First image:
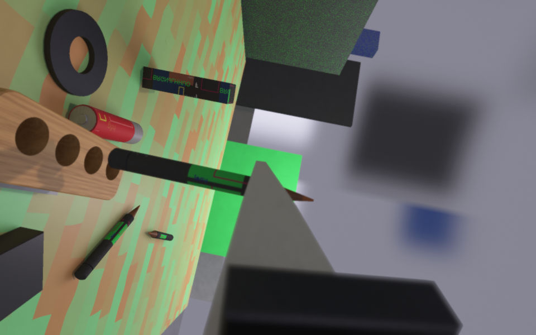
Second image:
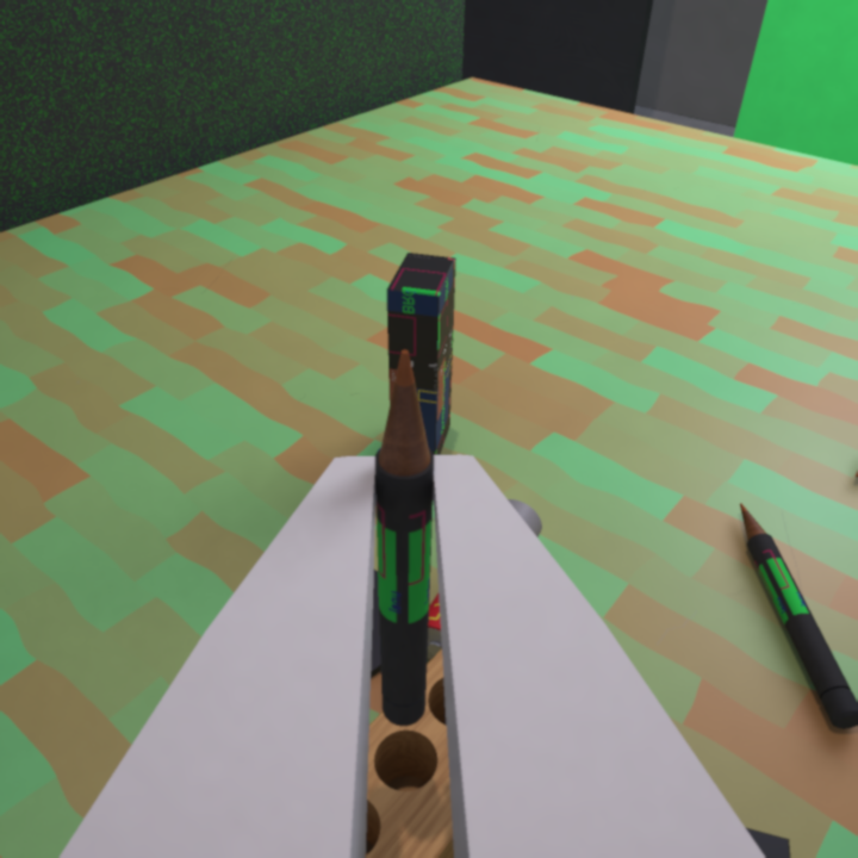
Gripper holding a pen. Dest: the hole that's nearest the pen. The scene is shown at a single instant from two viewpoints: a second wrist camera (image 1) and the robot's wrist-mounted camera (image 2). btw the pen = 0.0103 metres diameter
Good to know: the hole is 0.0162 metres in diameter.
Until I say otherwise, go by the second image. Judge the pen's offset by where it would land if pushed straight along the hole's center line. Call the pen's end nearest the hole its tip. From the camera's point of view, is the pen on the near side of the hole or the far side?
The far side.

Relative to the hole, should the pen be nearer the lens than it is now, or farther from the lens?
Nearer
